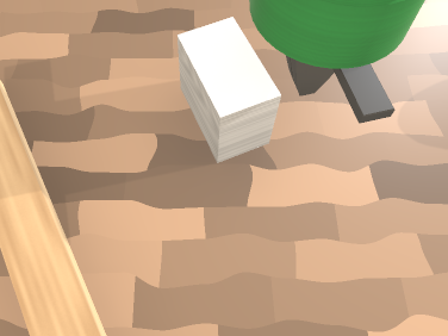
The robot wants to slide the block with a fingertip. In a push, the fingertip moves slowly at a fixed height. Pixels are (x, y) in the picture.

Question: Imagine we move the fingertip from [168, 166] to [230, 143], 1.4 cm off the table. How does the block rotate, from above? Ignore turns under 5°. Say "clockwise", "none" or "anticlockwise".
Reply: anticlockwise
